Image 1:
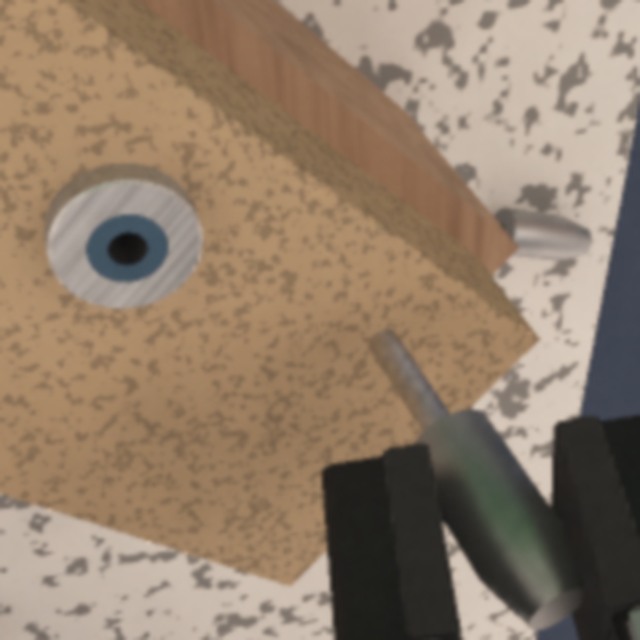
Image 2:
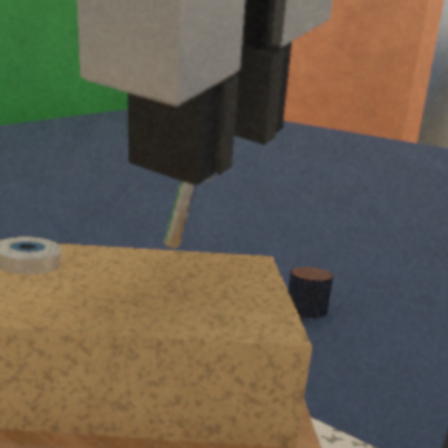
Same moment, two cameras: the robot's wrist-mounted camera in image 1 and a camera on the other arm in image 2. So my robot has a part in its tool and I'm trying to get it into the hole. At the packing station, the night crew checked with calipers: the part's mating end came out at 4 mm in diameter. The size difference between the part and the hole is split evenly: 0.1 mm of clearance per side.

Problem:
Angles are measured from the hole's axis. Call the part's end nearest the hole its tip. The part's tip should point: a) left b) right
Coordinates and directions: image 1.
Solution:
b

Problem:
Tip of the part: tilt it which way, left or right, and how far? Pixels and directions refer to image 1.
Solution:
4° to the right

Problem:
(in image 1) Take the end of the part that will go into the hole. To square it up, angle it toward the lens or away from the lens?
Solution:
Away from the lens

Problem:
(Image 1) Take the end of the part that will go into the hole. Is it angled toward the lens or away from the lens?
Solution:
Toward the lens

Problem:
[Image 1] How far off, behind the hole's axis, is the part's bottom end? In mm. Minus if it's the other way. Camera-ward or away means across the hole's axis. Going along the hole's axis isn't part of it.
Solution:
25.9

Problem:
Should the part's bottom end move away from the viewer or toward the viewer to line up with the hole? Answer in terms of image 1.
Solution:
toward
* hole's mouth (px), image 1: (128, 248)
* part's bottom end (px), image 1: (380, 337)
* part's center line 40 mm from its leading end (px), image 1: (552, 599)
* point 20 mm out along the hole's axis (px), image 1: (159, 364)
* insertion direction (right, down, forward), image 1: [-0.36, -0.58, 0.73]
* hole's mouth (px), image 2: (27, 246)
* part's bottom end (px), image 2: (170, 245)
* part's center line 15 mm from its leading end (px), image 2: (187, 185)
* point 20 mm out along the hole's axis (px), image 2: (29, 161)
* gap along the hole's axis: 0.4 mm
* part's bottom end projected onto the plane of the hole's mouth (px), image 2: (170, 247)
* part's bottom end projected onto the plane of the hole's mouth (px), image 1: (379, 335)

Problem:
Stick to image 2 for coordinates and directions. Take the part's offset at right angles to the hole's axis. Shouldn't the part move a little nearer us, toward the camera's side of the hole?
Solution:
Yes

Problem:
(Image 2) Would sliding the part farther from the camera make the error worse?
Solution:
Yes

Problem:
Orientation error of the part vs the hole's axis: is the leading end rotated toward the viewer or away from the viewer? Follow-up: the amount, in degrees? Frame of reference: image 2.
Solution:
away, 1°

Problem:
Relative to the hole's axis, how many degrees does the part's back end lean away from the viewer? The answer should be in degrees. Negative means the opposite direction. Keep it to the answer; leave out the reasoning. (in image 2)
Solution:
-1
